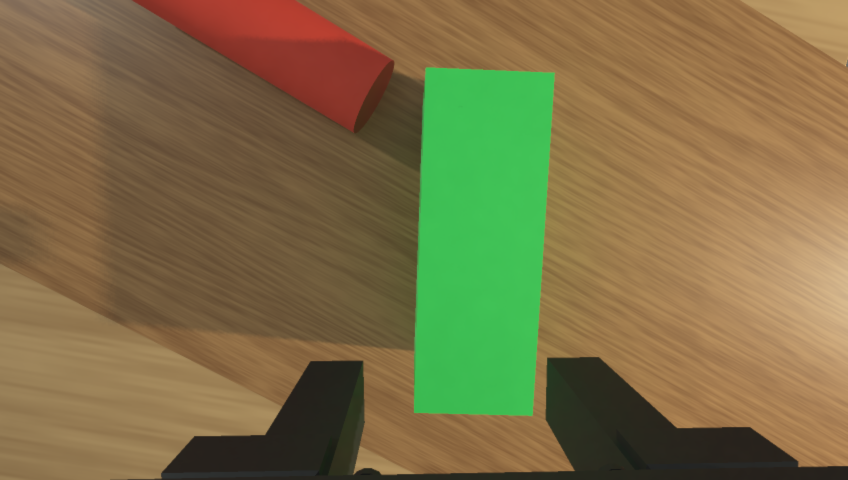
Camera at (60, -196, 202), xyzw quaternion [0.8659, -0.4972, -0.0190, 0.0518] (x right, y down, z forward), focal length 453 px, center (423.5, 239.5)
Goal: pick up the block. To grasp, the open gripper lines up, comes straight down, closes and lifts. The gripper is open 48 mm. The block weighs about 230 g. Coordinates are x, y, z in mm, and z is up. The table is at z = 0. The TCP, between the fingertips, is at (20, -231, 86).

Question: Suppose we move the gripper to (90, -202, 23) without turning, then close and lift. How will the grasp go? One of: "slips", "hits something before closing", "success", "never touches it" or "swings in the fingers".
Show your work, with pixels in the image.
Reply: Open fingertips: (407, 132) and (531, 131)
Their height above the table: 23 mm
Way in: clear.
The fingers overlap it by 35 mm from their tips.
Width at the pads: 39 mm
Once gripped, the pads press on it head-on.
Weight: about 230 g
Center of mass: (470, 239), 42 mm horizontally from the middle of where it's gripped
The pads can hold that.
Answer: success
